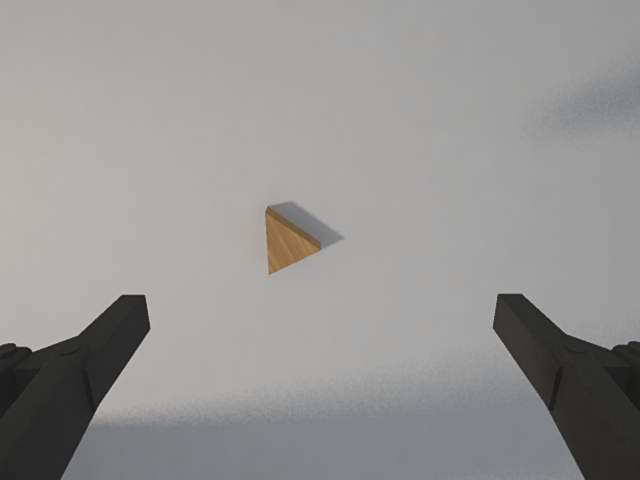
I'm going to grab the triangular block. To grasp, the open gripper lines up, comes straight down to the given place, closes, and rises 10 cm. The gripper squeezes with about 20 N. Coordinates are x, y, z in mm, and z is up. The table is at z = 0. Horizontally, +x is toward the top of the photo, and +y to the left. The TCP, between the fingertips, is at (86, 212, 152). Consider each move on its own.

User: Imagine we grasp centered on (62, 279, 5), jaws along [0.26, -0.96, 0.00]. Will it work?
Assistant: No

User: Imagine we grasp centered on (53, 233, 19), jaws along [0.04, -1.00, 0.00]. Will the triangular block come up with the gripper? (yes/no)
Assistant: no

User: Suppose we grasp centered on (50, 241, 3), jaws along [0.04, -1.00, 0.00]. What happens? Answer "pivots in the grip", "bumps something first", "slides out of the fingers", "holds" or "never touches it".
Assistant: holds

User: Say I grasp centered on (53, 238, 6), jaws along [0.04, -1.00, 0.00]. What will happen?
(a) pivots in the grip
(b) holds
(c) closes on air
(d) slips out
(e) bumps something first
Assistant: b

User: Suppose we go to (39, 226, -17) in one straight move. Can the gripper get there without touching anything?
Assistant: No

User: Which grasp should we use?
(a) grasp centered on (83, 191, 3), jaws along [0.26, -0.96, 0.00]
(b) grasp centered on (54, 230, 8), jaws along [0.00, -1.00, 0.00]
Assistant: (b)

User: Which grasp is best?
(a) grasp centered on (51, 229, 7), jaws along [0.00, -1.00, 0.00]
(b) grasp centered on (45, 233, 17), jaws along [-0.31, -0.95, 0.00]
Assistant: (a)

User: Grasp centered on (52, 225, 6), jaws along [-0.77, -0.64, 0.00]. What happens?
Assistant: It's held firmly, and lifts cleanly.
